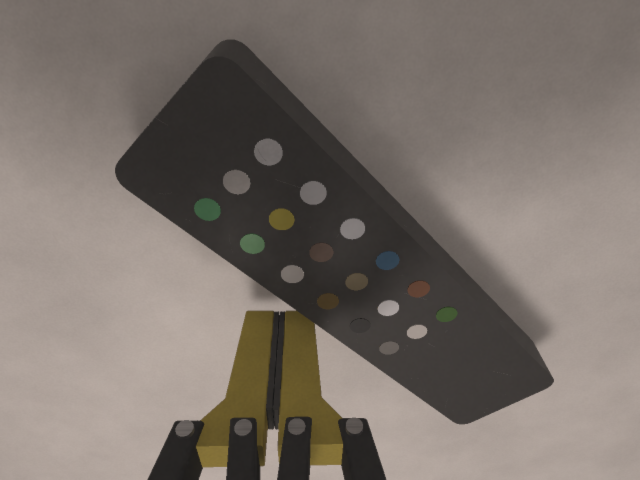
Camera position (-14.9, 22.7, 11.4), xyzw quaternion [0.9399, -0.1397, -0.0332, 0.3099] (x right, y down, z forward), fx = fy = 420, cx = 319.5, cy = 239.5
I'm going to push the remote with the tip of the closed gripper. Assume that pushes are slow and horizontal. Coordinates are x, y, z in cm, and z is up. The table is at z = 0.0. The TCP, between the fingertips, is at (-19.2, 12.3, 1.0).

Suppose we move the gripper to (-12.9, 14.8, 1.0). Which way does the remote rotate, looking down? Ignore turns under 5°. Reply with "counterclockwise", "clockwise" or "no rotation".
clockwise

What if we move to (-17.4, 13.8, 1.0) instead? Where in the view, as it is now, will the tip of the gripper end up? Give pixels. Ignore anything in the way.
(316, 279)

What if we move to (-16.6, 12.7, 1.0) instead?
(348, 297)
